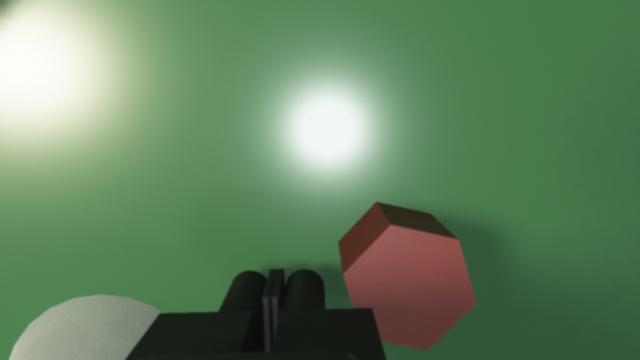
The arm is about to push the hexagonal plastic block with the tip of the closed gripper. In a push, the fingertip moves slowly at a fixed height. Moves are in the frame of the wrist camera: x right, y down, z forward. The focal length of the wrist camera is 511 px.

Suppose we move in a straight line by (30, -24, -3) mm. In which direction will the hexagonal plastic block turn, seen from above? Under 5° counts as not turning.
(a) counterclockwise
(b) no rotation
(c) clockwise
c
